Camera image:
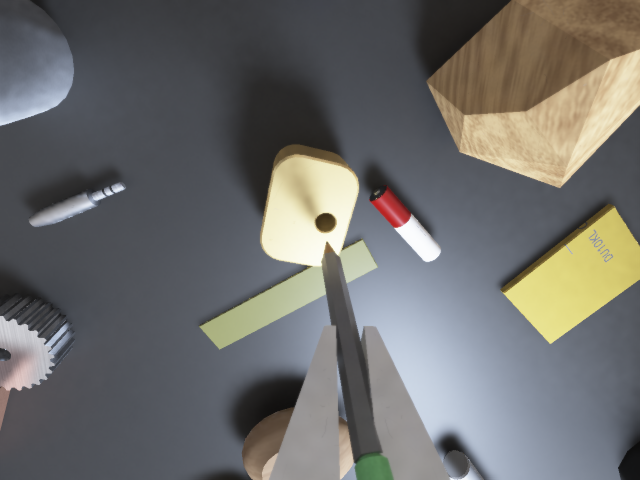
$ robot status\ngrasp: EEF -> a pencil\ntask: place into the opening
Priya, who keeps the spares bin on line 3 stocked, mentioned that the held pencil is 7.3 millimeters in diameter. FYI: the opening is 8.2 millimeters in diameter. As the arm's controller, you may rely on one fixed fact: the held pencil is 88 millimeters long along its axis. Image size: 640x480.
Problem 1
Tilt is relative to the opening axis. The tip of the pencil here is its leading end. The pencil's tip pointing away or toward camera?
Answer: toward

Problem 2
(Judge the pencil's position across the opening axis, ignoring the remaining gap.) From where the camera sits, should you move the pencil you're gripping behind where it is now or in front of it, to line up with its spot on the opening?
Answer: In front
